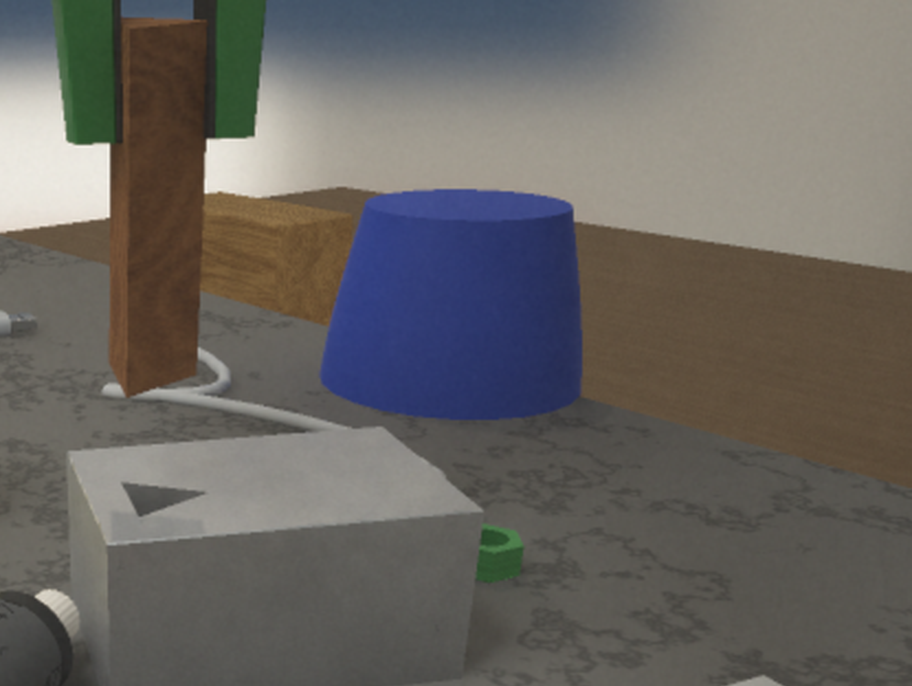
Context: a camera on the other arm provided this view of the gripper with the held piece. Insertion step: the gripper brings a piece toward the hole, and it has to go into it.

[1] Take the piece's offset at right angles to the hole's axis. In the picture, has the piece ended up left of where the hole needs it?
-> Yes

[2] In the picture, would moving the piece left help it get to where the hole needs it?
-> No

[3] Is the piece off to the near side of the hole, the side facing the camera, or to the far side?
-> far

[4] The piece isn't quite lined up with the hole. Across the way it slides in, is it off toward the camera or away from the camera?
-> away

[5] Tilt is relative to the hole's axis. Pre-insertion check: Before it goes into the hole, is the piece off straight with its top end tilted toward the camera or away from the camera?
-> Its top end is tilted 5° toward the camera.

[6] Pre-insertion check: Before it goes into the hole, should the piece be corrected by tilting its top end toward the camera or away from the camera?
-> Its top end should be tilted 5° away from the camera.
